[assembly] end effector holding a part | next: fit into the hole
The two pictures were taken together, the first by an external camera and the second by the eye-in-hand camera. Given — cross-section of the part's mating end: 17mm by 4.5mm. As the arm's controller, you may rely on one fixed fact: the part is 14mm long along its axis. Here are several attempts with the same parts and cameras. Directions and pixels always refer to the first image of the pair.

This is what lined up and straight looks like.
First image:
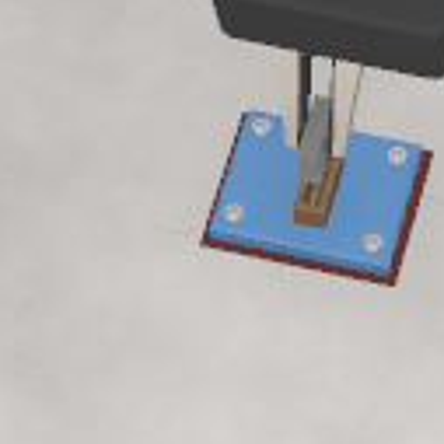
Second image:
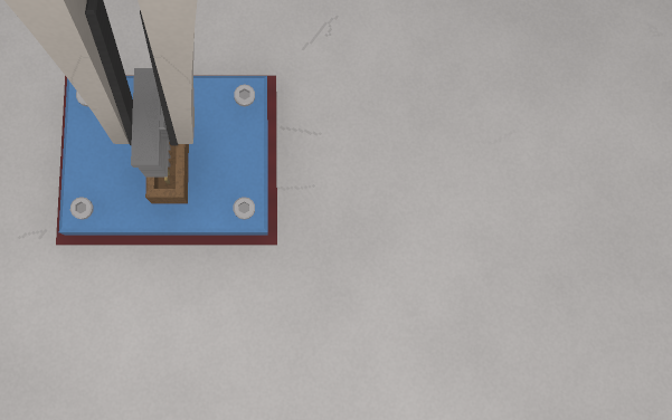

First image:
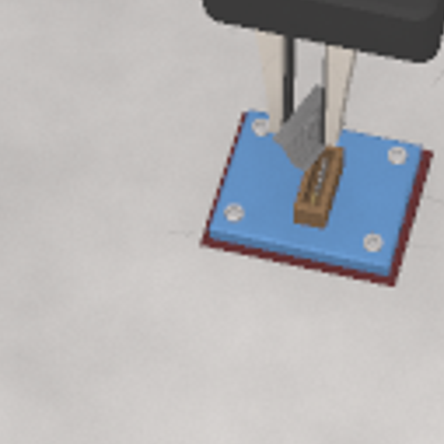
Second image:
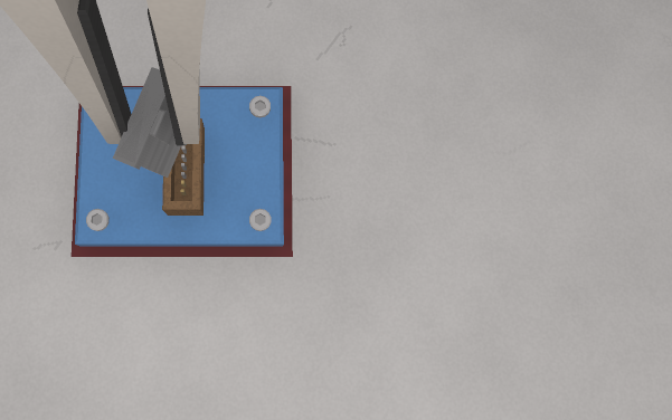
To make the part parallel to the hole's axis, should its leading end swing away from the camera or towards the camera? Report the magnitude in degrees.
4.8 degrees away

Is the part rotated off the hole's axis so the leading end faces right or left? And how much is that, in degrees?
16.8 degrees right

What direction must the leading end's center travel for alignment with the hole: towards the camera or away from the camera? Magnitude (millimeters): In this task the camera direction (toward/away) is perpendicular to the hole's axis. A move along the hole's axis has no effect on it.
2.6 mm towards

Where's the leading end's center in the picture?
[319, 145]

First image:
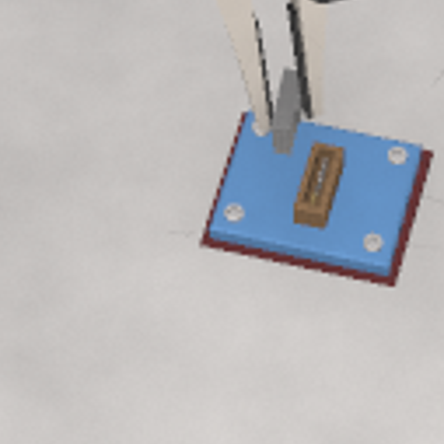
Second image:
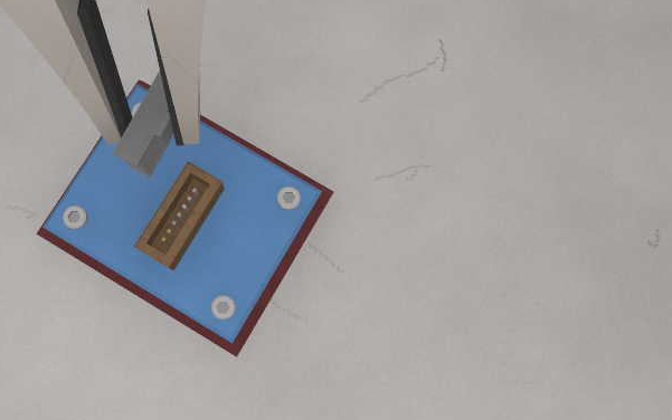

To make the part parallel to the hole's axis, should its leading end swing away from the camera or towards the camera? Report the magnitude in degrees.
0.0 degrees

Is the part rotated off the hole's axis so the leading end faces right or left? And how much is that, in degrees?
0.0 degrees

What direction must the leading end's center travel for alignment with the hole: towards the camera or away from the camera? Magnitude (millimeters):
14.4 mm towards

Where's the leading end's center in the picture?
[288, 127]

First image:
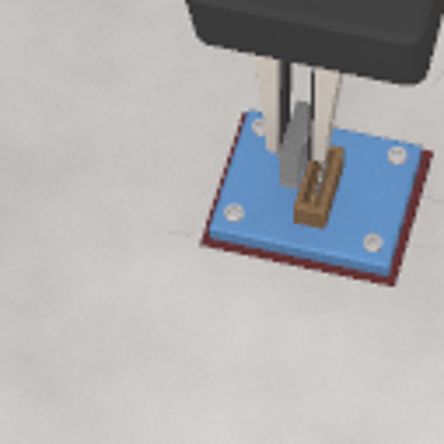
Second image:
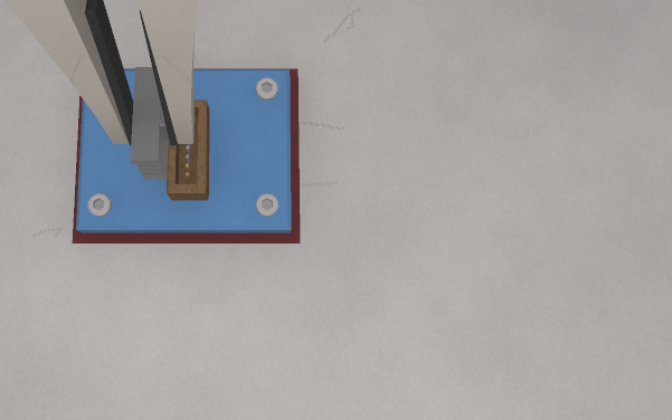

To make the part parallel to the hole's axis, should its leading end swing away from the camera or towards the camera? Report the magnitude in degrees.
4.9 degrees away

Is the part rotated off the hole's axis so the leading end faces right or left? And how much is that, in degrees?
2.0 degrees left

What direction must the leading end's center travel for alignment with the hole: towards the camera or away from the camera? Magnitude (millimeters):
1.0 mm towards

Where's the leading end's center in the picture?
[297, 162]

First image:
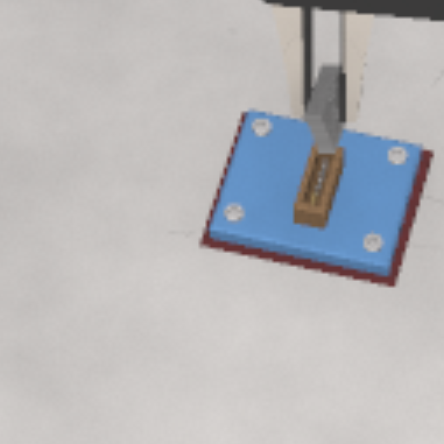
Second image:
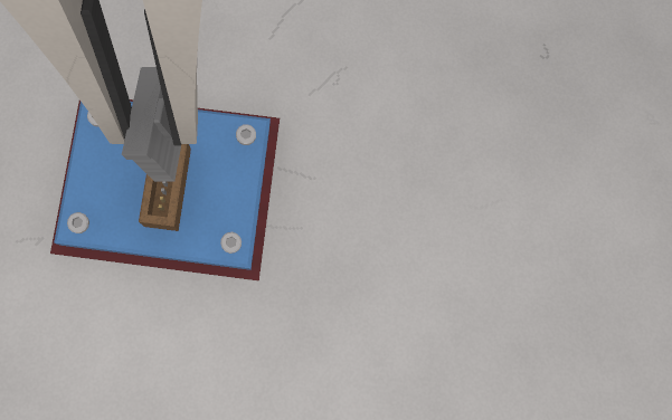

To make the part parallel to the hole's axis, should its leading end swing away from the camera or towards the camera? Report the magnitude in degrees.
14.0 degrees away

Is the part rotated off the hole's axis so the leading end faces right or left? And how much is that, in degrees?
12.7 degrees right

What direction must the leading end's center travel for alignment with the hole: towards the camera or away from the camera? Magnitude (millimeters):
2.5 mm towards

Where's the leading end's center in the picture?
[335, 129]
